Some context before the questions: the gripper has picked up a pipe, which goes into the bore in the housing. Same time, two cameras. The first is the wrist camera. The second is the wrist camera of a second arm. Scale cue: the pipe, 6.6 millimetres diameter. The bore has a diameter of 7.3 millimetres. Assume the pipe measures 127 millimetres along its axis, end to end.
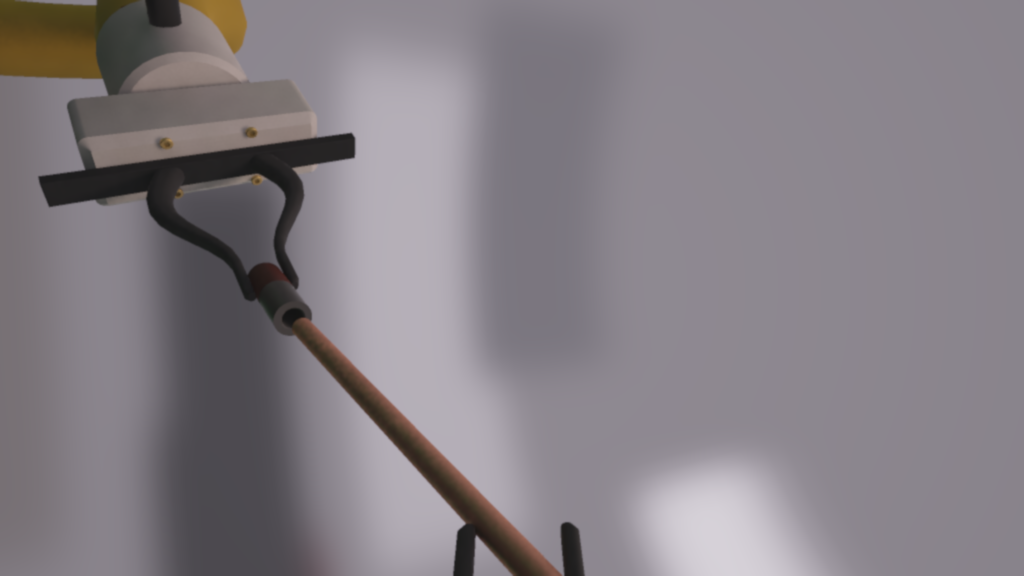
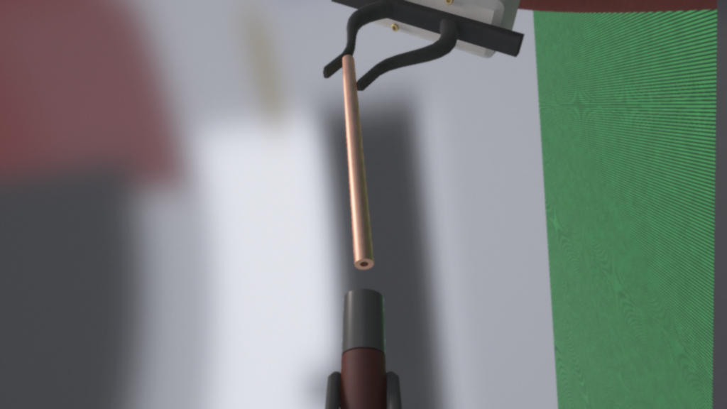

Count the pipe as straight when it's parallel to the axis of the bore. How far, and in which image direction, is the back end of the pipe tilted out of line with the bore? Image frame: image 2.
3.7° to the left
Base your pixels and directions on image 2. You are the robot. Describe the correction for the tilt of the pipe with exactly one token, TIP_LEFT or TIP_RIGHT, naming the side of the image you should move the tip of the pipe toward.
TIP_LEFT
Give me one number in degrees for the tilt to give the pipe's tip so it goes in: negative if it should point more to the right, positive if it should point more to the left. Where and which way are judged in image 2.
+3.7°
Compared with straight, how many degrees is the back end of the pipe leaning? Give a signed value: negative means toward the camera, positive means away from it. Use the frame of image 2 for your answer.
-1.7°
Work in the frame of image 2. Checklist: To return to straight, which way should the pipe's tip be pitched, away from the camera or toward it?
The tip should be pitched 1.7° toward the camera.
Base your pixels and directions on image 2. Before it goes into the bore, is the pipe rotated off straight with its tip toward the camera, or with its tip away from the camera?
It's rotated with its tip away from the camera.
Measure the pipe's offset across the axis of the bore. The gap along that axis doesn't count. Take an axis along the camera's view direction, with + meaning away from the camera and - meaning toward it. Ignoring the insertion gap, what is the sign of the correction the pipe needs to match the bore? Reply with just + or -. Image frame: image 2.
+
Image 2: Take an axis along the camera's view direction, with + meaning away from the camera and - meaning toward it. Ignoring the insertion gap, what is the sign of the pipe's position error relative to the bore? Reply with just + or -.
-
